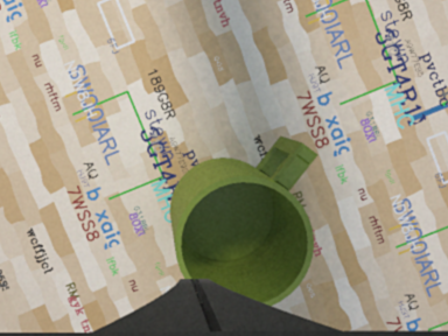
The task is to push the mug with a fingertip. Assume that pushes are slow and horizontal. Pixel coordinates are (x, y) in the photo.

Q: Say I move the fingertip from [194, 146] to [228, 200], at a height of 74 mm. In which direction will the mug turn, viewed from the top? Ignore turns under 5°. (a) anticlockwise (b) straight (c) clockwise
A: b
